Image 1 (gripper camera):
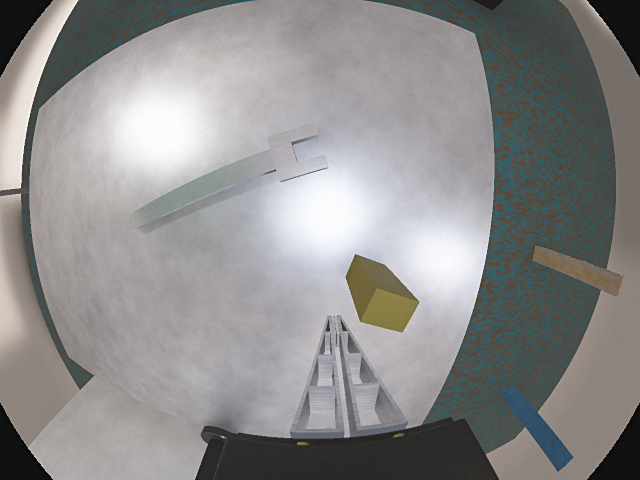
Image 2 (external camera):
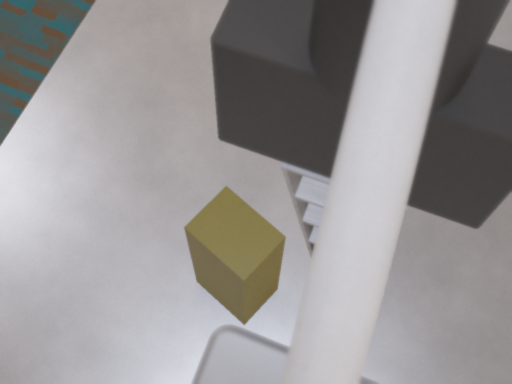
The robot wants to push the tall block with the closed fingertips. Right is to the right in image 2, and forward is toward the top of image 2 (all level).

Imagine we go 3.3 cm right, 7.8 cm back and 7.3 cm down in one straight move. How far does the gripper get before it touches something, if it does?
All the way
